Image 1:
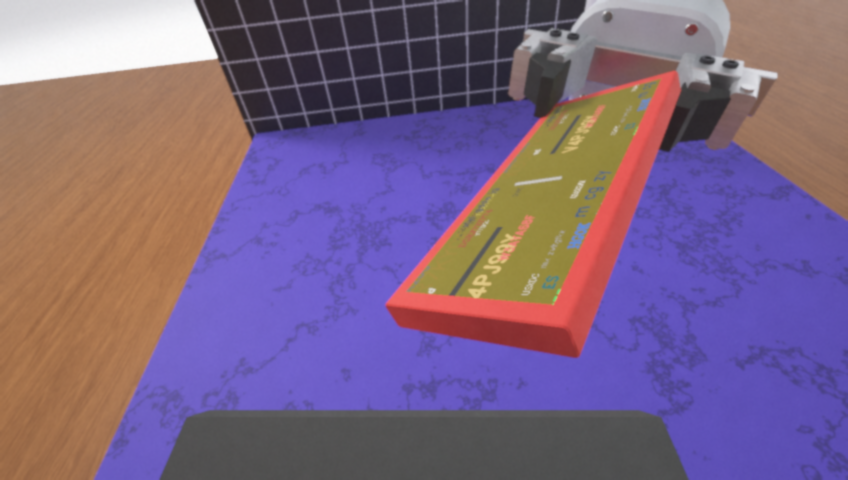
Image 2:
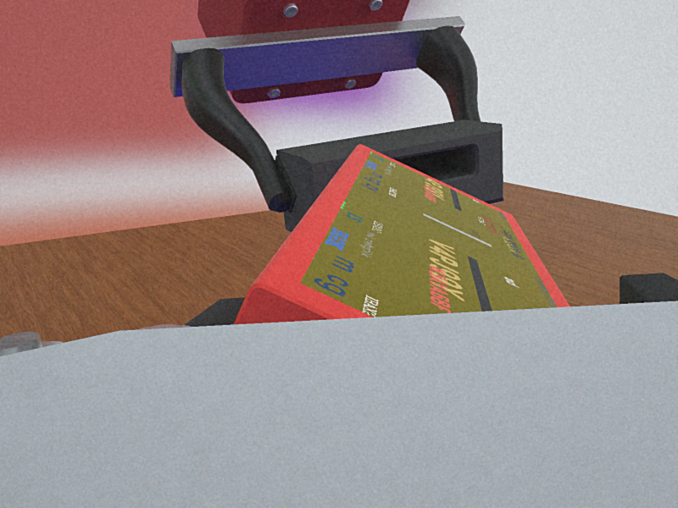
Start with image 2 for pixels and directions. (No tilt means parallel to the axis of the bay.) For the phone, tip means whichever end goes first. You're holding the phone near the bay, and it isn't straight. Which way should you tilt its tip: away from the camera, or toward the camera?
toward
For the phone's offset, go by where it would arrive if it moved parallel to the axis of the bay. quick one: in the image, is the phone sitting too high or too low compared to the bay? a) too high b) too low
b
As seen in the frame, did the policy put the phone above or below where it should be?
Below
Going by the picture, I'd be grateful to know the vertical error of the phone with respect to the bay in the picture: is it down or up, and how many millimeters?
Down, 5 mm
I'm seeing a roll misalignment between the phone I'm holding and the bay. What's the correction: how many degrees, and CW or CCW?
30° CCW
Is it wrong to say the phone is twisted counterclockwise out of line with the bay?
Yes
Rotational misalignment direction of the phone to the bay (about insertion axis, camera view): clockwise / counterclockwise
clockwise
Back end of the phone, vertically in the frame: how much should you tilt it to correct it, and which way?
9°, up
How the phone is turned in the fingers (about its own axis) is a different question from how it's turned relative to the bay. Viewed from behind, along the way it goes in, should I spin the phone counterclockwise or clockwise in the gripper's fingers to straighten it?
counterclockwise
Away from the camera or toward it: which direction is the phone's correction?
Away from the camera.
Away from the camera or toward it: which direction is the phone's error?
Toward the camera.
